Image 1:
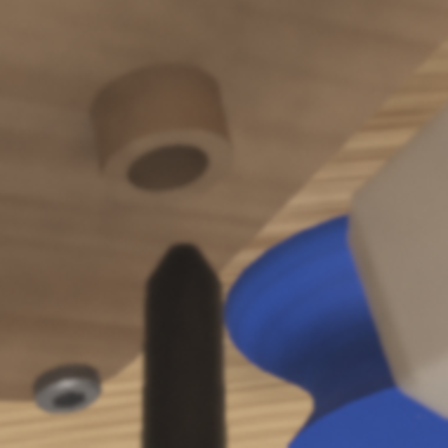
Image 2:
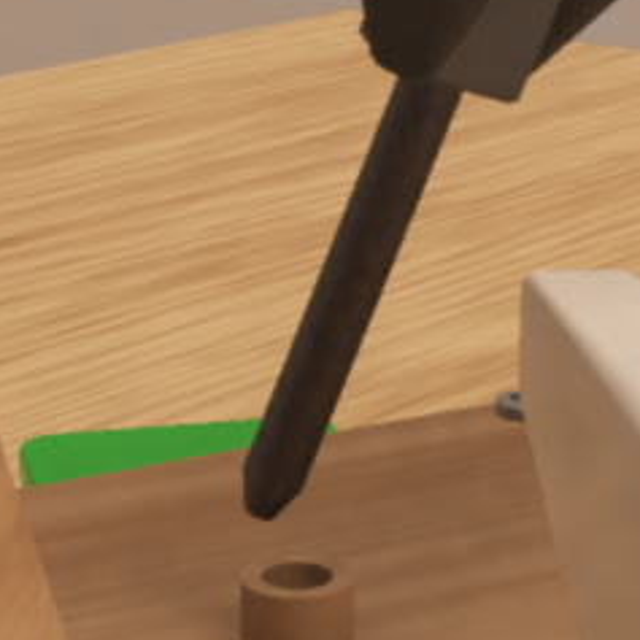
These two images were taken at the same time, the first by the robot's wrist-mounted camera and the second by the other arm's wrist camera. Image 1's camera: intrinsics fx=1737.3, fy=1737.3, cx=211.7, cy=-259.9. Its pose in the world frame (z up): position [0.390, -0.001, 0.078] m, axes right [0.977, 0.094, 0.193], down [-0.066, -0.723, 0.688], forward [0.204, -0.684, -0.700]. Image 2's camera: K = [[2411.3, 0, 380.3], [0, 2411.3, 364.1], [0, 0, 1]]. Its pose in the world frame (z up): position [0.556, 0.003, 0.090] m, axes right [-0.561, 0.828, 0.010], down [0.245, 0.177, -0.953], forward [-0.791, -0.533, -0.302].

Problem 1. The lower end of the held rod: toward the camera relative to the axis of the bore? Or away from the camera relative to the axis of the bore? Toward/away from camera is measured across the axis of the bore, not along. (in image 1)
away
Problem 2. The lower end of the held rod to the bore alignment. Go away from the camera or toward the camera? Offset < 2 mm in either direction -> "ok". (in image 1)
toward
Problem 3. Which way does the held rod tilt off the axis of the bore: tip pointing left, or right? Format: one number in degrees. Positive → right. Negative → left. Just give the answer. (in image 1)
+8
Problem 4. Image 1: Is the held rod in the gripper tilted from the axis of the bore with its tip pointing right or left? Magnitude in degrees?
right, 8 deg
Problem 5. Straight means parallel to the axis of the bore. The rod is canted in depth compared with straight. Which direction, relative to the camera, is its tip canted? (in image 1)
Away from the camera
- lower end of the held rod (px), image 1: (183, 256)
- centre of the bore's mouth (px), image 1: (168, 168)
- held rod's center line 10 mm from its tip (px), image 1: (183, 369)
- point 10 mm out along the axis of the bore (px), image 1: (195, 301)
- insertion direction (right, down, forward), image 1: [-0.19, -0.69, 0.70]
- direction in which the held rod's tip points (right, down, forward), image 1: [-0.02, -0.44, 0.90]
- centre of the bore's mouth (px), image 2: (297, 575)
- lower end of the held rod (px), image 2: (258, 512)
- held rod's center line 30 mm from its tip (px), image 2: (394, 174)
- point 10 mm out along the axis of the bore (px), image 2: (297, 459)
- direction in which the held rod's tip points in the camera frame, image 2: [-0.36, 0.89, 0.28]
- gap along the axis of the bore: 4.8 mm
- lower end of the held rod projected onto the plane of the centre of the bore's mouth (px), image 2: (259, 568)
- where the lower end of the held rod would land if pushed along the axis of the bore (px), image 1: (171, 195)
